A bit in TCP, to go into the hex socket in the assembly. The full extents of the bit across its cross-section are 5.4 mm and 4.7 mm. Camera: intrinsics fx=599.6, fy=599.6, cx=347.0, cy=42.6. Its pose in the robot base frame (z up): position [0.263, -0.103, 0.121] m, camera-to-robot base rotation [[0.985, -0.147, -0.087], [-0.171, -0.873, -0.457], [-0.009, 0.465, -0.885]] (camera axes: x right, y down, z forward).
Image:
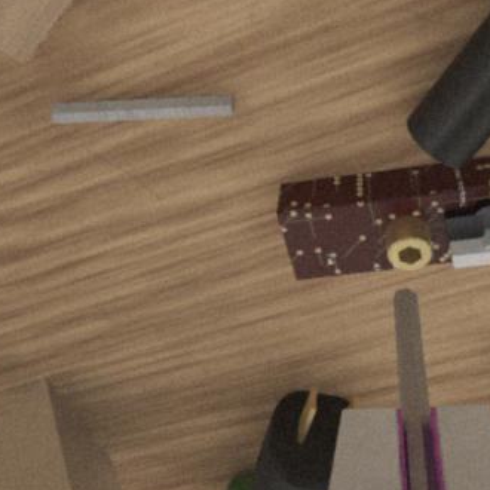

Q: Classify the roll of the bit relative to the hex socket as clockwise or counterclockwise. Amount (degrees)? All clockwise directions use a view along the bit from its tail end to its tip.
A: clockwise, 22°
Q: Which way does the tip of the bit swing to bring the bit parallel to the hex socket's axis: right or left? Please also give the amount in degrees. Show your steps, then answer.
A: Tip at (405, 295)
30 mm back along its center line: (417, 433)
If it were straight, that would be at (418, 438)
The difference has a component of 0.4 px left
At about 5.74 px/mm, that's 0.4 / 5.74 = 0.1 mm
Its tail end leans asin(0.1 / 30) = 0° that way
=> 0°
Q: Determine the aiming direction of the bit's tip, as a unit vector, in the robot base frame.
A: [0.00, -0.05, -1.00]
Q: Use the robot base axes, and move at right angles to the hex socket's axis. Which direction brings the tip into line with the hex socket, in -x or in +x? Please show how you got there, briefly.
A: Move right ≈ 2.0 mm, along [1.00, -0.06, 0.00]
Move away from the camera ≈ -0.1 mm, along [-0.06, -1.00, 0.00]
x: 2.0 × 1.0 + -0.1 × -0.06 = 2.0 mm
=> +x
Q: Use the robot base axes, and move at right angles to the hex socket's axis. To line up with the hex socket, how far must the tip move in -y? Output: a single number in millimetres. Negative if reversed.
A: 0.0
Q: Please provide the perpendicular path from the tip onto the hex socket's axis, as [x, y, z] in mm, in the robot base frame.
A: [2.0, 0.0, 0.0]
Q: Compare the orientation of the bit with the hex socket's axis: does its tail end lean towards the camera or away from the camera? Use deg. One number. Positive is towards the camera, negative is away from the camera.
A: 3
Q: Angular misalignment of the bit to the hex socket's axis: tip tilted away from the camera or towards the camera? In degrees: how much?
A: away, 3°
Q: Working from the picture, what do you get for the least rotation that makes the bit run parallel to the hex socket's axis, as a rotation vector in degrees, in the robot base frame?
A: [3, 0, 0]
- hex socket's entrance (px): (410, 255)
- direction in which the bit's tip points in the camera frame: [0.02, -0.42, 0.91]
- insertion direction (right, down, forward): [0.01, -0.46, 0.89]
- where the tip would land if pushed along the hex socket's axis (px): (401, 256)
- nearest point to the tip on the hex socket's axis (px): (414, 294)
